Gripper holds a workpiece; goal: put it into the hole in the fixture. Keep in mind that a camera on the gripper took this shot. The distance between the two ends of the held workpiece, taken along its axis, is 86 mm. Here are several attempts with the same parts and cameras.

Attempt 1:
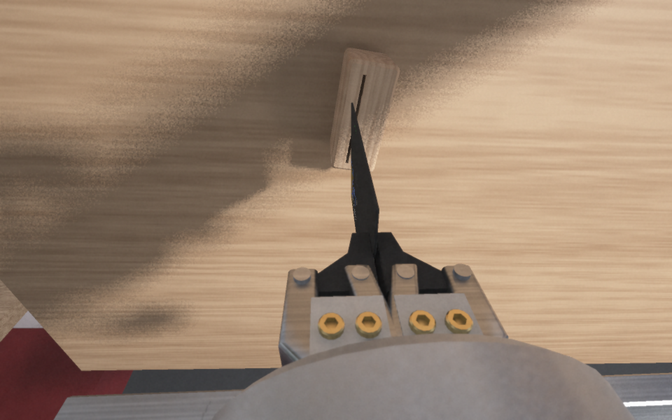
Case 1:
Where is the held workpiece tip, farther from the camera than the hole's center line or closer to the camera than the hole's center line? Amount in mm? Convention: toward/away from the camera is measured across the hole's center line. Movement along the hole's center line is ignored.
farther, 4.4 mm
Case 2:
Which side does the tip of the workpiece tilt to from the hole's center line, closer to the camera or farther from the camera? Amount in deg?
0°
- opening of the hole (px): (354, 123)
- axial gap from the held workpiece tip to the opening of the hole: 29.7 mm

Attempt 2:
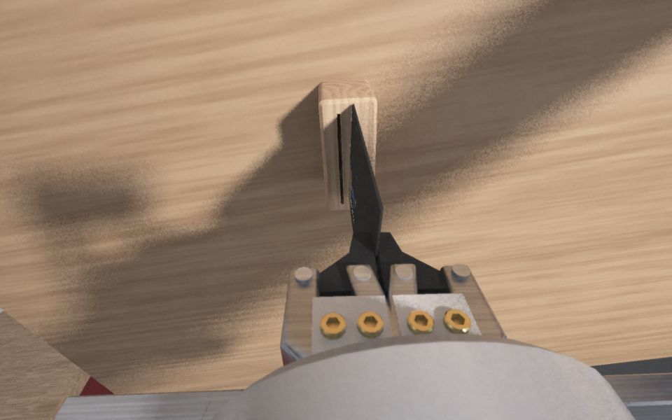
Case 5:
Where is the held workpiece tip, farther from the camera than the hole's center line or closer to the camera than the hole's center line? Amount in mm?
closer, 4.8 mm
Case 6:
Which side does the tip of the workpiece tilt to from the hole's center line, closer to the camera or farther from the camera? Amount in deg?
0°
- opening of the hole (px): (340, 163)
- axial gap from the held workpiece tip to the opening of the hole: 0.9 mm

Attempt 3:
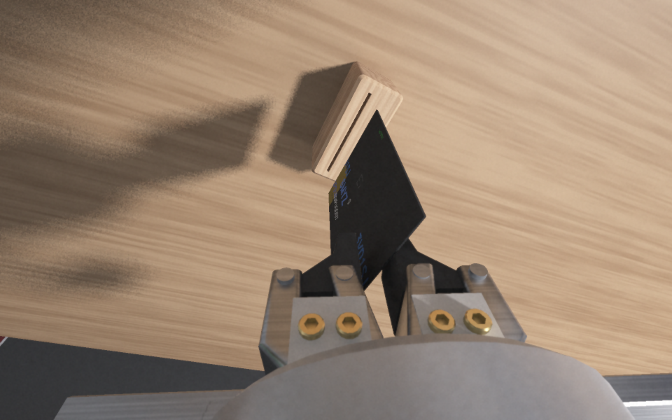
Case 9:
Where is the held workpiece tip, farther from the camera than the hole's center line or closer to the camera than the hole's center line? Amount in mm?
farther, 0.2 mm
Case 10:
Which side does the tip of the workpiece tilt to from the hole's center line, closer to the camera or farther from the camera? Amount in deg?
0°
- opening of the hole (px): (347, 135)
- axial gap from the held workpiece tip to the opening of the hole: 25.7 mm

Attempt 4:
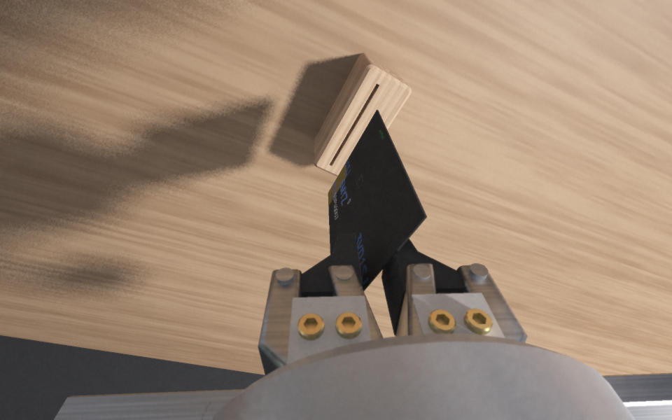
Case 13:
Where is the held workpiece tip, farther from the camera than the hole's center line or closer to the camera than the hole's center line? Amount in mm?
farther, 5.7 mm
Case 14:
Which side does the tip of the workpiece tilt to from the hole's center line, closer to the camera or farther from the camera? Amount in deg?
closer, 1°
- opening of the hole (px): (352, 128)
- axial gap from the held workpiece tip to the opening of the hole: 21.8 mm

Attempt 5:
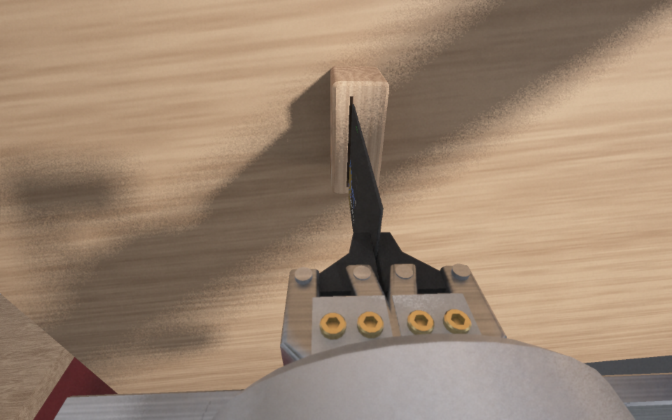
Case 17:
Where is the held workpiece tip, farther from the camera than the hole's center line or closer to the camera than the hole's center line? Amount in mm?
0.0 mm
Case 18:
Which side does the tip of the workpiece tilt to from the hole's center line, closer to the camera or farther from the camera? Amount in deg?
0°
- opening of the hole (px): (349, 146)
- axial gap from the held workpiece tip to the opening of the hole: 10.6 mm

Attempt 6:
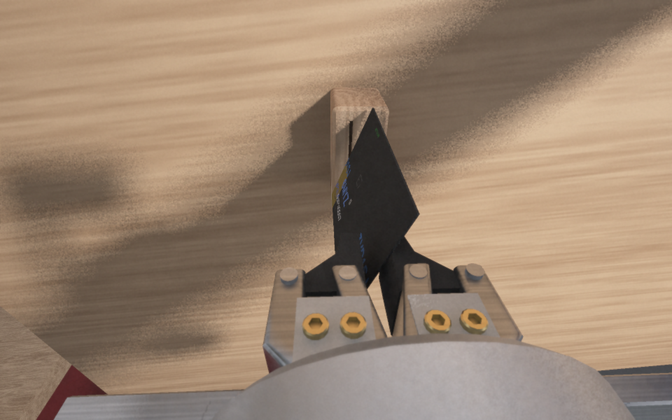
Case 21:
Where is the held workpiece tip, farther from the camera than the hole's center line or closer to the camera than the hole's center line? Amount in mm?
closer, 10.1 mm
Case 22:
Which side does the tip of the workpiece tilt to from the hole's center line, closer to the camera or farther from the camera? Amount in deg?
0°
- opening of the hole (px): (349, 168)
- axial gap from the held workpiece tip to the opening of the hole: 3.6 mm

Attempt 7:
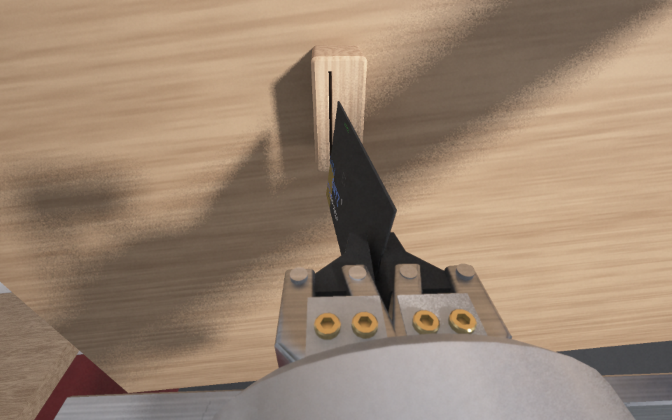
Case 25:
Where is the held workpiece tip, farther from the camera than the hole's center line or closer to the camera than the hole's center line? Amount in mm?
farther, 7.5 mm
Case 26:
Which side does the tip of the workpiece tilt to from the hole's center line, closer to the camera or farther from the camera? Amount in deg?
closer, 2°
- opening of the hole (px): (330, 122)
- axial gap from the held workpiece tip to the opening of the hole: 22.9 mm

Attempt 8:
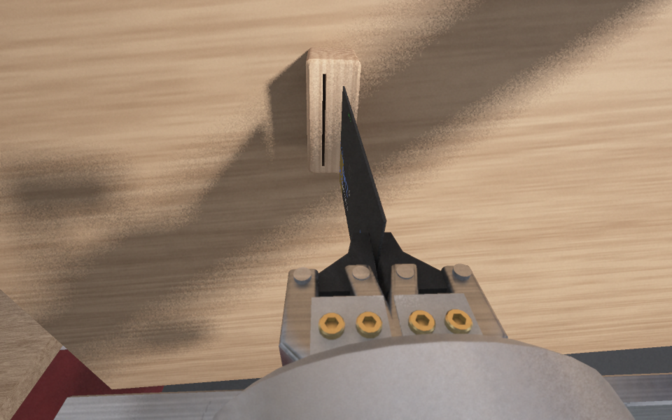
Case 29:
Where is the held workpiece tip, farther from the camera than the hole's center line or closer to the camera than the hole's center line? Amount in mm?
closer, 1.1 mm
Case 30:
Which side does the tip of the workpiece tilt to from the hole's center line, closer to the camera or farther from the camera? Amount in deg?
closer, 8°
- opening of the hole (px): (323, 124)
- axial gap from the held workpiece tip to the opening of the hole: 24.4 mm
